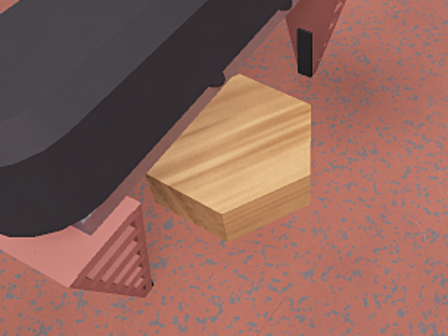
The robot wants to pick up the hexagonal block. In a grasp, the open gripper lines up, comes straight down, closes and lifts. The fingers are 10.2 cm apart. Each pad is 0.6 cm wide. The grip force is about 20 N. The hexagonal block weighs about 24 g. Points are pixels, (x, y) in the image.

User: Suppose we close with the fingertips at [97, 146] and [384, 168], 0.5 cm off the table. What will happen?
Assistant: It's held firmly, and lifts cleanly.
